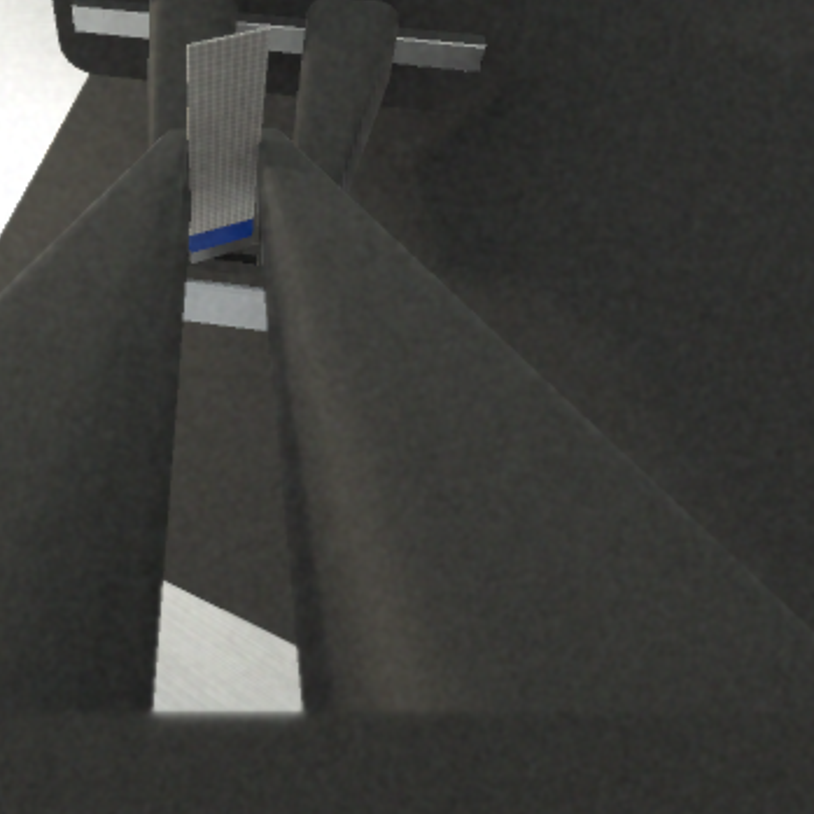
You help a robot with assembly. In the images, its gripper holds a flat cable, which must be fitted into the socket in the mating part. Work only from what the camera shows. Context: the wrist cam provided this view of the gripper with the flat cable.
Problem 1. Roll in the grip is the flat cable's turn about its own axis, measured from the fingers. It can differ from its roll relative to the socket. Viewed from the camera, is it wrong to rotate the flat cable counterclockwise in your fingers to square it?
Yes
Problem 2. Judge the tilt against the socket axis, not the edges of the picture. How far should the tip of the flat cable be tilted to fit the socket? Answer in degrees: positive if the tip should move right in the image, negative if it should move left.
+3°
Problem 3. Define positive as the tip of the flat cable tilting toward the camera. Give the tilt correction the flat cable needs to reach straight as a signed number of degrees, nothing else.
-4
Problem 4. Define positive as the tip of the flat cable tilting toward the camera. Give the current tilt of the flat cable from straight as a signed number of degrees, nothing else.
4
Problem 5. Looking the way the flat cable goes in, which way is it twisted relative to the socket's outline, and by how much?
Counterclockwise, 26°
